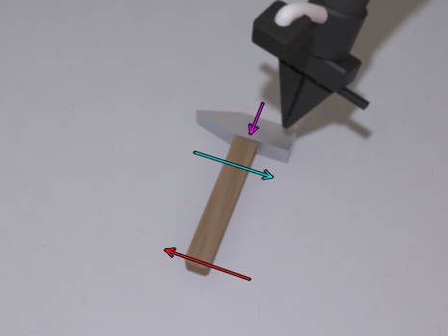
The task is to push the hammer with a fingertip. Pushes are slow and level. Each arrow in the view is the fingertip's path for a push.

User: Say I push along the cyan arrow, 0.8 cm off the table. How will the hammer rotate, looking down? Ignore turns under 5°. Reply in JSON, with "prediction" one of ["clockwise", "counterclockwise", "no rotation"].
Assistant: {"prediction": "counterclockwise"}
